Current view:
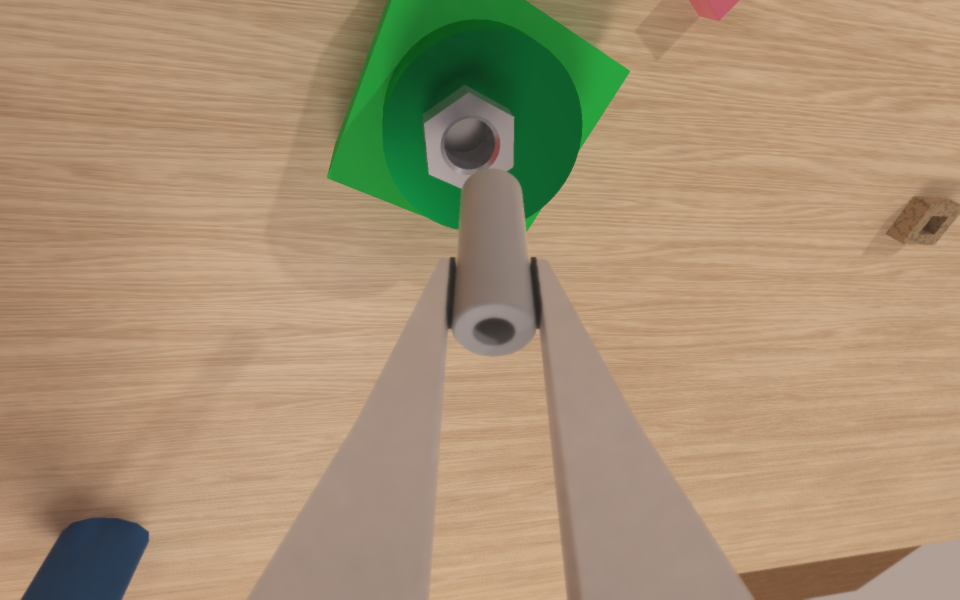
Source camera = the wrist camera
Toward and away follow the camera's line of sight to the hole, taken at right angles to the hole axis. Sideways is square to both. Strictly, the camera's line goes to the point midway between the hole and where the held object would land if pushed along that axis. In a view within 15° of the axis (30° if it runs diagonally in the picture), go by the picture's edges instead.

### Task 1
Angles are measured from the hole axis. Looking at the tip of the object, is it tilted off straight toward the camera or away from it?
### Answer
Toward
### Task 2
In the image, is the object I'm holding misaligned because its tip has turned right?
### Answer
Yes
